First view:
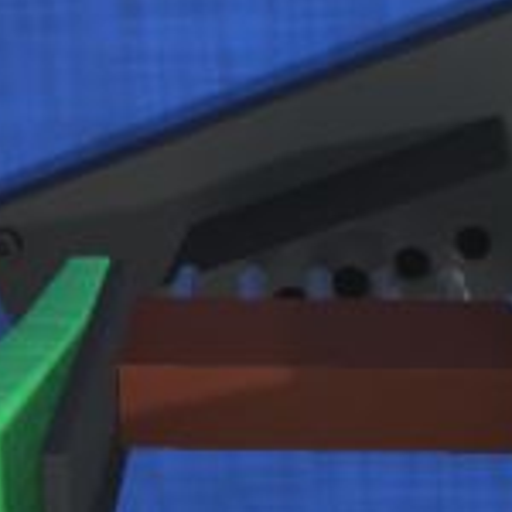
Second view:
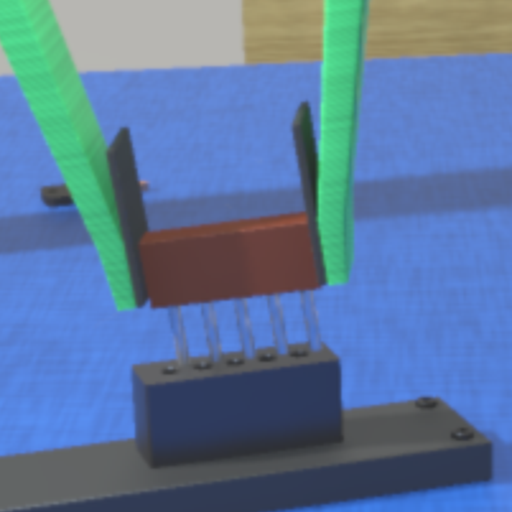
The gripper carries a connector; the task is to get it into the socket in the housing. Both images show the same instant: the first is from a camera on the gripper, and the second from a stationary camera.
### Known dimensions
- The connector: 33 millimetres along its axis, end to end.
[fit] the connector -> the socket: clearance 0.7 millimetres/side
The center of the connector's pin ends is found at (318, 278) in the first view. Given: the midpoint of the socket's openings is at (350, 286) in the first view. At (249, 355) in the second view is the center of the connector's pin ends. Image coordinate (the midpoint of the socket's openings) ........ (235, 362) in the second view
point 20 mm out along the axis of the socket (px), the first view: (339, 366)
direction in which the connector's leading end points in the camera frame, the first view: [0.02, -0.27, 0.96]
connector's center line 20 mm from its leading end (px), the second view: (235, 277)
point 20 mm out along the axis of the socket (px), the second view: (231, 282)
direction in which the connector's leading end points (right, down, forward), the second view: [0.20, 0.93, 0.30]
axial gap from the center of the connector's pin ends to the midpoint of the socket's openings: 2.2 mm
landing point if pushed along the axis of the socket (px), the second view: (250, 364)
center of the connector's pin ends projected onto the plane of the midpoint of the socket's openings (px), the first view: (319, 270)
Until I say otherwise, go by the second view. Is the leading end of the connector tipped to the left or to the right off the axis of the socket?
right
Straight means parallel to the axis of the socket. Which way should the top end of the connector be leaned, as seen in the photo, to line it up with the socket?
Right
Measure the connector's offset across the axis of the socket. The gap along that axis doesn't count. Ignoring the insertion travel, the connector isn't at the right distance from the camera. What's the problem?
It's too close to the camera.
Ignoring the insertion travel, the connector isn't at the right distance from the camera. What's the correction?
Move it farther from the camera.
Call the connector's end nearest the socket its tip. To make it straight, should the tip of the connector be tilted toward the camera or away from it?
The tip should be tilted 1.7° toward the camera.
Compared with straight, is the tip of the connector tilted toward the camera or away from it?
The tip is tilted 1.7° away from the camera.
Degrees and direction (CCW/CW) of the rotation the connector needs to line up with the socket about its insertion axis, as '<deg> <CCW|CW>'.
23.5 CCW
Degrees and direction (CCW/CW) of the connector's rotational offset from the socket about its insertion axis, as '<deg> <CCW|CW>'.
23.5 CW
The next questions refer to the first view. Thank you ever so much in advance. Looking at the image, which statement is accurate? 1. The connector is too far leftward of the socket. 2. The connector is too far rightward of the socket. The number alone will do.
1
